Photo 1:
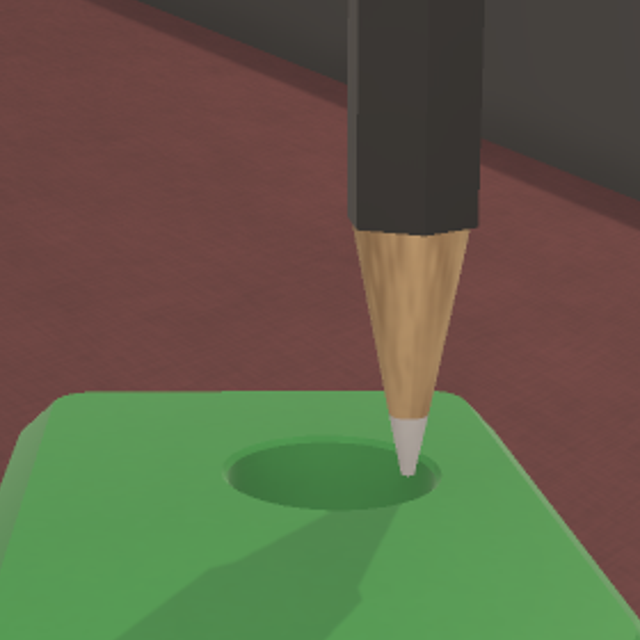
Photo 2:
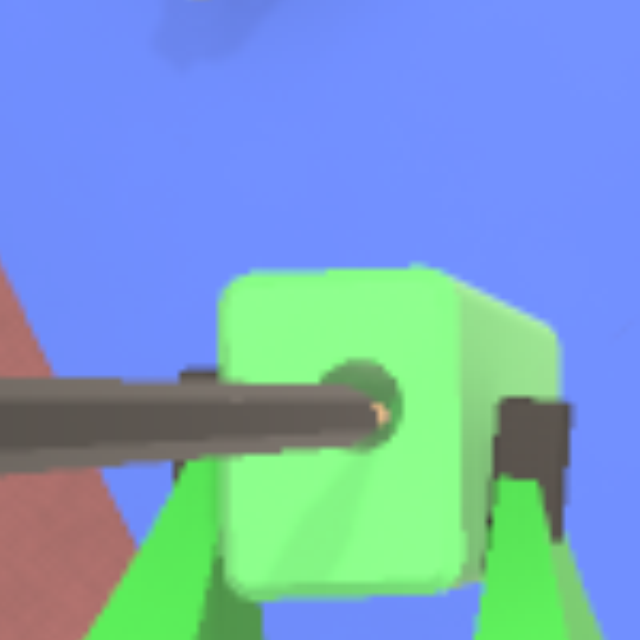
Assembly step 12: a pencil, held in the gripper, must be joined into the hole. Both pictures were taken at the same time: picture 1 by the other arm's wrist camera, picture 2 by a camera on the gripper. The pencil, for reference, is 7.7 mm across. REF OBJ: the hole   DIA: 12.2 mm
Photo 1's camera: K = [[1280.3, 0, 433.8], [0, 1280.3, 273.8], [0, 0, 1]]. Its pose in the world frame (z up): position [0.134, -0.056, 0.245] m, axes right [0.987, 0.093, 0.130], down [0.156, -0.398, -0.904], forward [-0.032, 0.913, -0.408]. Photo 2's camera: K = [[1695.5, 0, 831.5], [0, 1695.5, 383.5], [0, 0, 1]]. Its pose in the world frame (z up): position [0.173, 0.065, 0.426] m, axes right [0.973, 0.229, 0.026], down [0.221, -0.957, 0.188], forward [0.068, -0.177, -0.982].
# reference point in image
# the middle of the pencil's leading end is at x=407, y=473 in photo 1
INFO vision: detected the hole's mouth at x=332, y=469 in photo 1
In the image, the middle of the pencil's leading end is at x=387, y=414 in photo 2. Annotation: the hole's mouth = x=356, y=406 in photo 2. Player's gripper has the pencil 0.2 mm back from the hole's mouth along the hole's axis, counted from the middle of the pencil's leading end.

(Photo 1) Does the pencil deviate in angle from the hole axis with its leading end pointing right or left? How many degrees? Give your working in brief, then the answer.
Leading end at x=407, y=473
20 mm back along its center line: x=413, y=129
If it were straight, that would be at x=425, y=128
The difference has a component of 12.3 px left
At about 18.24 px/mm, that's 12.3 / 18.24 = 0.7 mm
Its rear end leans asin(0.7 / 20) = 2° that way, so its leading end points right
Answer: 2 degrees right
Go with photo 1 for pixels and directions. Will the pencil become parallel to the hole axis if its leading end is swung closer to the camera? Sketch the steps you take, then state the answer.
If it were straight, the pencil would be seen about 70° from end-on
It's seen about 67° from end-on
Its rear end leans 70 - 67 = 3° closer to the camera, so its leading end points farther from the camera
Answer: Yes
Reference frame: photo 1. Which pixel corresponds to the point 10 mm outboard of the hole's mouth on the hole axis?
x=338, y=302
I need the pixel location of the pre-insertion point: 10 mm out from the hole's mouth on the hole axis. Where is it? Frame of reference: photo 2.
x=333, y=402
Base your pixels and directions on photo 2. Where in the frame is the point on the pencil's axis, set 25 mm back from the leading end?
x=320, y=416
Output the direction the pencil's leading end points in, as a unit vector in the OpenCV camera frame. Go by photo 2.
[0.06, 0.01, 1.00]
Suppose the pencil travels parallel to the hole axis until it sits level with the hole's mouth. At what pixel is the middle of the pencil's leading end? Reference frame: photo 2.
x=388, y=414
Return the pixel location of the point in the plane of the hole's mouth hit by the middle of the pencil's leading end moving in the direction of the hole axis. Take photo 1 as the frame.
x=407, y=476
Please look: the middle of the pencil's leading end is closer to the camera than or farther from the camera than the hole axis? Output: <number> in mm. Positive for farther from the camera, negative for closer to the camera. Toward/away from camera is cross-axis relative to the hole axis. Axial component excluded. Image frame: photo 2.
-4.4
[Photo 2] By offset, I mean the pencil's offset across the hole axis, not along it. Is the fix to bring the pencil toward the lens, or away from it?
Away from the lens, 4.4 mm.
